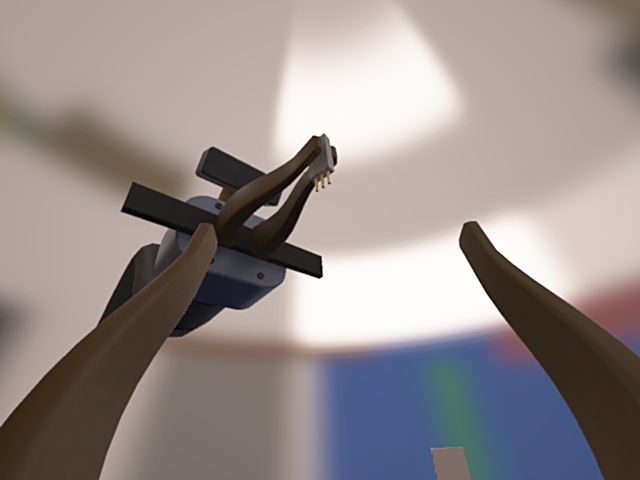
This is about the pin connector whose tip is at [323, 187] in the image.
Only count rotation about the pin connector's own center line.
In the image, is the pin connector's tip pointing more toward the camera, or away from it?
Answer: Toward
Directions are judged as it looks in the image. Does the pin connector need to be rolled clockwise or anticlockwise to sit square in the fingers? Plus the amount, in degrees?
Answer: Anticlockwise, 12°
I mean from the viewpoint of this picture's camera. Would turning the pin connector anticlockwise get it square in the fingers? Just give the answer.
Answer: Yes
